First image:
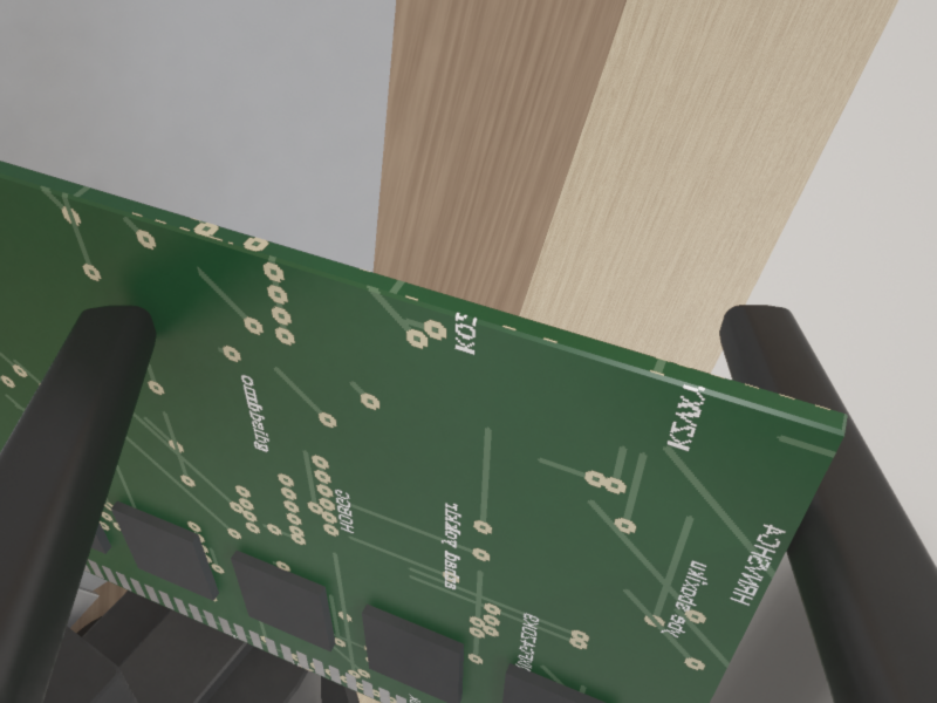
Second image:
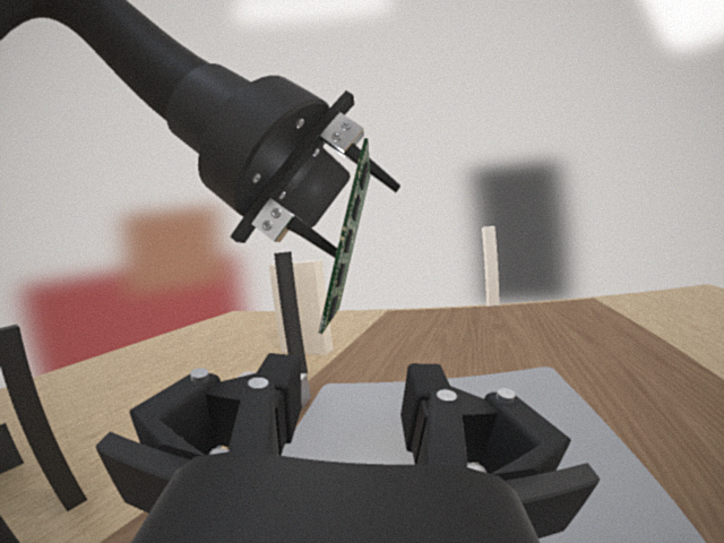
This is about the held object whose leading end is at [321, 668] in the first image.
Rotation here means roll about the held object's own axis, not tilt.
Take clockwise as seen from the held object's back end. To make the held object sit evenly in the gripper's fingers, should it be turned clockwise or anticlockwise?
Anticlockwise
